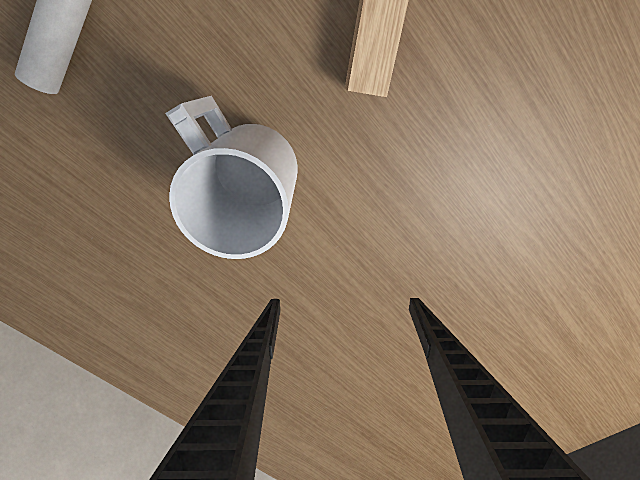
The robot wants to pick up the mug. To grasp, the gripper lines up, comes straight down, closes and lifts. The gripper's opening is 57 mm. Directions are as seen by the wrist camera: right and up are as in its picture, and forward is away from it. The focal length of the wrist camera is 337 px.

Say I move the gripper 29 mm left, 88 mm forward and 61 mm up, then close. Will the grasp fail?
No.

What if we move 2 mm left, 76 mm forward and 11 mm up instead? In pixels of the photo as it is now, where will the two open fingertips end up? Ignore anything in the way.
(290, 265) and (376, 265)

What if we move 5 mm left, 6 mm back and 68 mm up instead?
(266, 148) and (400, 147)

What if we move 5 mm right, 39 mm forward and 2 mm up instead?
(297, 286) and (399, 286)

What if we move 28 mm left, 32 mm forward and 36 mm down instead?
(235, 360) and (341, 359)
